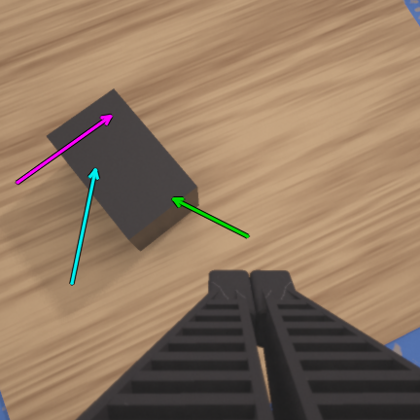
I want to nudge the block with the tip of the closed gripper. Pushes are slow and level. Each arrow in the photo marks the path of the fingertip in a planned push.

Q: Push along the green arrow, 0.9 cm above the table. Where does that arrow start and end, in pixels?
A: From (247, 236) to (173, 199)

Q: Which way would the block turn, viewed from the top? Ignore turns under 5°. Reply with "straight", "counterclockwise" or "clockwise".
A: straight
